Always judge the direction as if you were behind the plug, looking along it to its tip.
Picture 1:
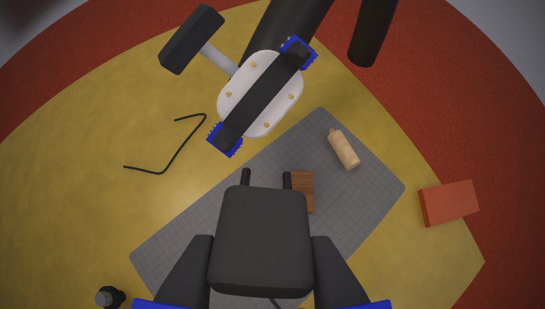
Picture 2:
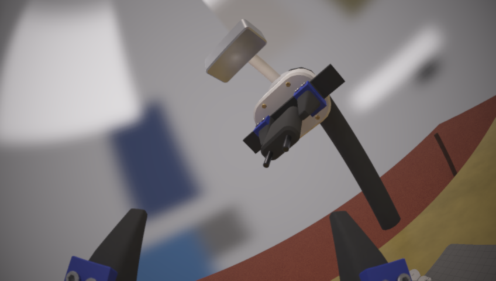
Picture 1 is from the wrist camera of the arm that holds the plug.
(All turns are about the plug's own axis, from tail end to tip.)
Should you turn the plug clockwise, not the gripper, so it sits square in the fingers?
no

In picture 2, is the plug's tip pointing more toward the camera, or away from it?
toward

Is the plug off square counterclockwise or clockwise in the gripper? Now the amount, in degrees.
clockwise, 4°
